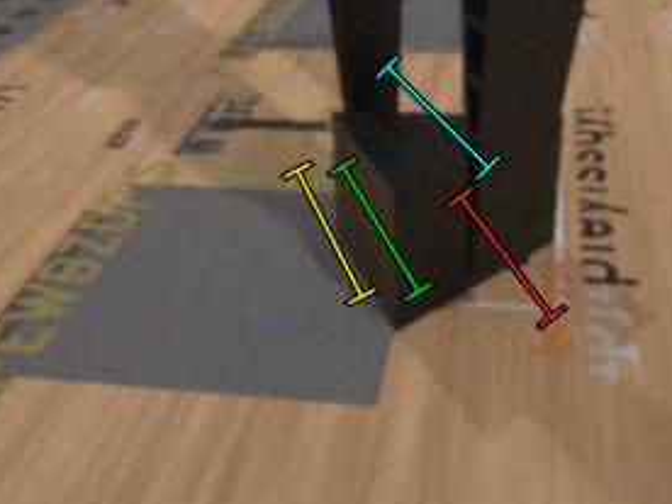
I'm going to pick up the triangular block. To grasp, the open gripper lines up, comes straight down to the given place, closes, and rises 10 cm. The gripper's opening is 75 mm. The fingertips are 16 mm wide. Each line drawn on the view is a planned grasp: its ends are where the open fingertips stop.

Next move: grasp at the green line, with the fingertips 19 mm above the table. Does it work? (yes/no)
yes
